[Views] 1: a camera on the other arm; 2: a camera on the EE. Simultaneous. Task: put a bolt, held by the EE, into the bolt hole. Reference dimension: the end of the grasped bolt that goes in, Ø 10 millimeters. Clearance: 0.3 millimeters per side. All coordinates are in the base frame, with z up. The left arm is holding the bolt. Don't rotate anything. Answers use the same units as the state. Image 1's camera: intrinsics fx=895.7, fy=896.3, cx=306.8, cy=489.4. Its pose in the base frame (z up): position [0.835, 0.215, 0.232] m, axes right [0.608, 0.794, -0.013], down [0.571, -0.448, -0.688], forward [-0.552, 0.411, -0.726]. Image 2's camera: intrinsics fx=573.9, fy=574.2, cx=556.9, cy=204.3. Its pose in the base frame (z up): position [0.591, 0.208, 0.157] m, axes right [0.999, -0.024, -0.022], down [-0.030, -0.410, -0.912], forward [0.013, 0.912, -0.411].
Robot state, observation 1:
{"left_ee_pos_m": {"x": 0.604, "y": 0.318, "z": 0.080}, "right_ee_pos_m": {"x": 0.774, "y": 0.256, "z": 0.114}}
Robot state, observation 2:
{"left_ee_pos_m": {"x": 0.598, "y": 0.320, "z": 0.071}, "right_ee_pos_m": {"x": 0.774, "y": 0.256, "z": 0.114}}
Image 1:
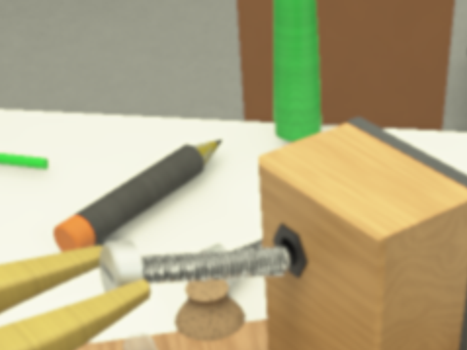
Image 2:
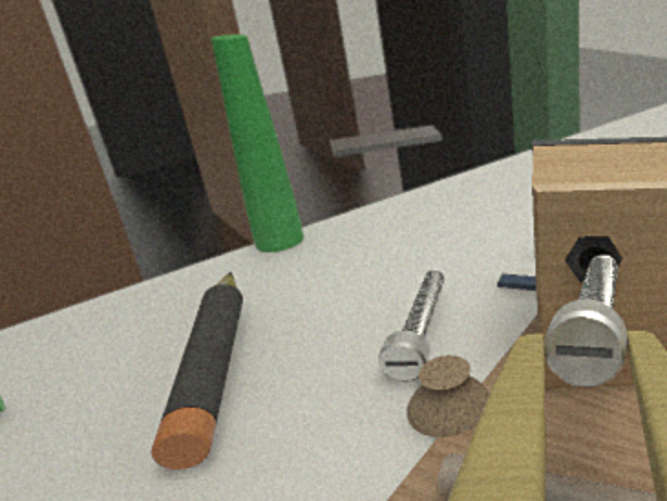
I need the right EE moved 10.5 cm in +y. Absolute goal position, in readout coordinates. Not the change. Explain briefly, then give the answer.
Now at {"x": 0.774, "y": 0.256, "z": 0.114}
Move by {"x": 0.000, "y": 0.105, "z": 0.000}
x: 0.774 + 0.000 = 0.774
y: 0.256 + 0.105 = 0.361
z: 0.114 + 0.000 = 0.114
Answer: {"x": 0.774, "y": 0.361, "z": 0.114}
